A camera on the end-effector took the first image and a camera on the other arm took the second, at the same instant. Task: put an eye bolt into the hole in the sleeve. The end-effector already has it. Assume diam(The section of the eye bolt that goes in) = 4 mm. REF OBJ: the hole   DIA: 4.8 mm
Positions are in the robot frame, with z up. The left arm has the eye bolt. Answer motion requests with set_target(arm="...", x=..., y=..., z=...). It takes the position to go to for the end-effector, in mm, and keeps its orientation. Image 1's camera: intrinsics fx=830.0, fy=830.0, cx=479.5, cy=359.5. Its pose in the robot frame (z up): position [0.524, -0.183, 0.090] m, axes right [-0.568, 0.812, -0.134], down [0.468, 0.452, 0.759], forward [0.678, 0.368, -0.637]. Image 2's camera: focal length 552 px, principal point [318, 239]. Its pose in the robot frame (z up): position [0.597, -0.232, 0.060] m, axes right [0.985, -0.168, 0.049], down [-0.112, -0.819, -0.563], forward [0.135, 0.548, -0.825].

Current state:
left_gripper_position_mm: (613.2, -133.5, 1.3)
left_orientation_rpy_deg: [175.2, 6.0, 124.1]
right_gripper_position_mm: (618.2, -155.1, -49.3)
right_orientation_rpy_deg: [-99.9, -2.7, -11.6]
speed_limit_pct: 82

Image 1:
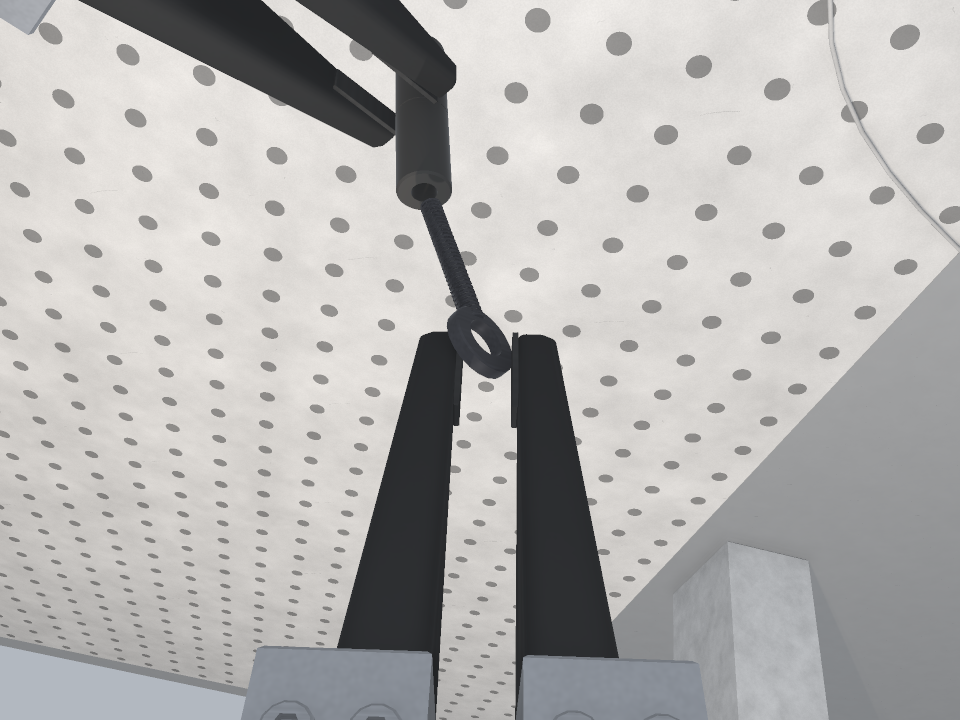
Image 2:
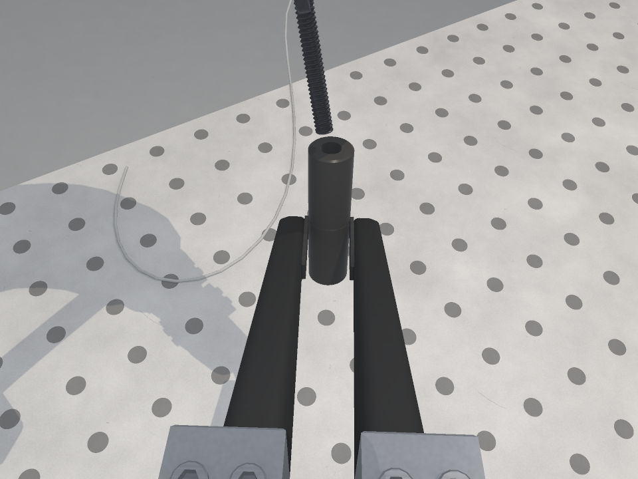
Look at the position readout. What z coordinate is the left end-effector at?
1.3
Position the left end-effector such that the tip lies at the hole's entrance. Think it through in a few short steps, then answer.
Now at (613.2, -133.5, 1.3)
Move by (1.5, -1.2, -4.0)
x: 613.2 + 1.5 = 614.7
y: -133.5 - 1.2 = -134.7
z: 1.3 - 4.0 = -2.7
Answer: set_target(arm="left", x=614.7, y=-134.7, z=-2.7)
